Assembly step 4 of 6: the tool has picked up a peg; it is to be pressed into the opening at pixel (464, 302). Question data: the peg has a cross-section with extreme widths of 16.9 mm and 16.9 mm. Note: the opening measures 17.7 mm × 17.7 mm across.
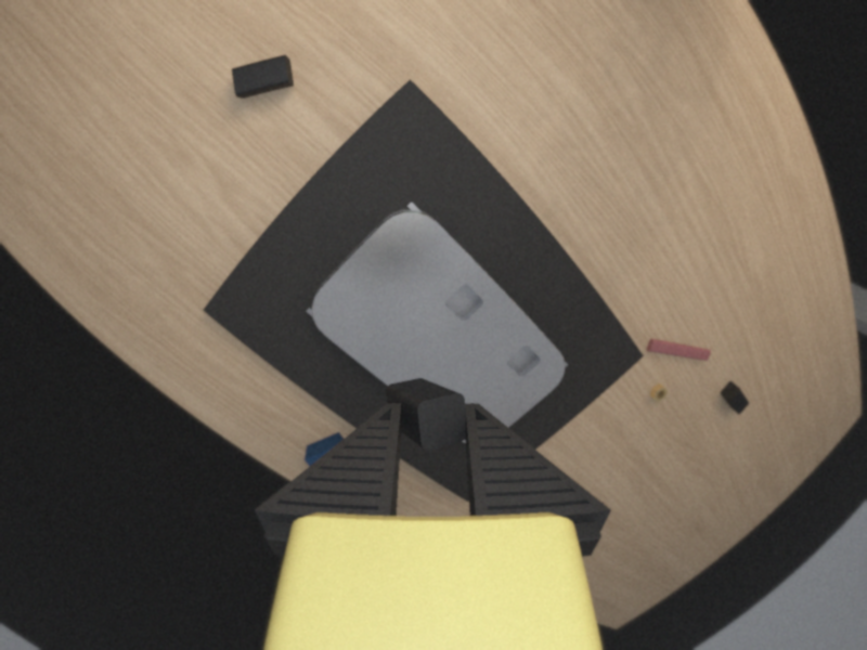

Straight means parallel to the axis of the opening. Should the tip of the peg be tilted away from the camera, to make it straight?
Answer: No
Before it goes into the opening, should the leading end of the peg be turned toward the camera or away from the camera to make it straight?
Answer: toward
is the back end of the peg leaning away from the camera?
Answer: no
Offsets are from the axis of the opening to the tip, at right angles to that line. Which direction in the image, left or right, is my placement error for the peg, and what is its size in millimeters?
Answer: Left, 39 mm
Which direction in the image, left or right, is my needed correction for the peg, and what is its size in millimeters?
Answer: Right, 39 mm
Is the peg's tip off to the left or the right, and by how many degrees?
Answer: The left, 23°
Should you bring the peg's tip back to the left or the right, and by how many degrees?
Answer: The right, 23°
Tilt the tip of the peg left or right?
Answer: Right
